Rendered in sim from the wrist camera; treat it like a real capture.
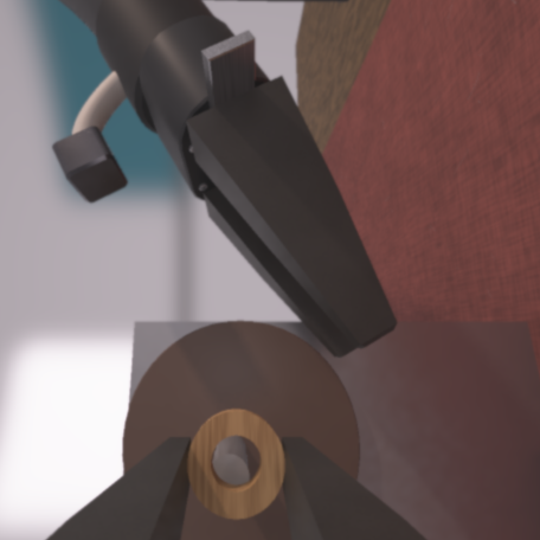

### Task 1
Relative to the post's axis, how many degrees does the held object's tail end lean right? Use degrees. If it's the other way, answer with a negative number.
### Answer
0
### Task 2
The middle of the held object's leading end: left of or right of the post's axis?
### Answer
right
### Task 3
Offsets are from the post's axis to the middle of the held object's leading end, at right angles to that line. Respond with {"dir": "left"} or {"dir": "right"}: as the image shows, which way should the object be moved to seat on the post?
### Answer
{"dir": "left"}
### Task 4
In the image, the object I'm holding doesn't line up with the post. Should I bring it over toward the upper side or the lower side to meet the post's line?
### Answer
lower
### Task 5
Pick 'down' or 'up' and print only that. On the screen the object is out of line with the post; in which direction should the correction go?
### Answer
down
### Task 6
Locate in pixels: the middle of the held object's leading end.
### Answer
[236, 457]
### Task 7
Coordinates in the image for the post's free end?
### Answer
[229, 476]
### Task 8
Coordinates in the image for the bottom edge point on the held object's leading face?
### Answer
[236, 510]
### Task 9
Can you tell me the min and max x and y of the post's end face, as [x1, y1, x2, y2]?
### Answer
[209, 454, 249, 498]
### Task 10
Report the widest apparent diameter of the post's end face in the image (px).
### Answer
45
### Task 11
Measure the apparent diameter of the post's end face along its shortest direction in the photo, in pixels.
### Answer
40
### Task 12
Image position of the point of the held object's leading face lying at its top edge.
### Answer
[236, 409]
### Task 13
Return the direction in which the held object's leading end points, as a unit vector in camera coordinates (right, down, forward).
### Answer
[0.00, 0.28, 0.96]
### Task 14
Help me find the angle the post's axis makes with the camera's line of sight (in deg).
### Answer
14
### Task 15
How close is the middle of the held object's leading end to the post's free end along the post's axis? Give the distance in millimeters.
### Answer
Hard to tell from nearly end-on: about 0 to 8 mm. A side view would settle it.
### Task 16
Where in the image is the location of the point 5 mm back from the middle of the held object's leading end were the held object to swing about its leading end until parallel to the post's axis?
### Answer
[236, 460]
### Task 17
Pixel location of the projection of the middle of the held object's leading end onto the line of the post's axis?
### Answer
[228, 479]
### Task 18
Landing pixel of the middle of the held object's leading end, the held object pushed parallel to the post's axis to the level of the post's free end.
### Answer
[236, 454]
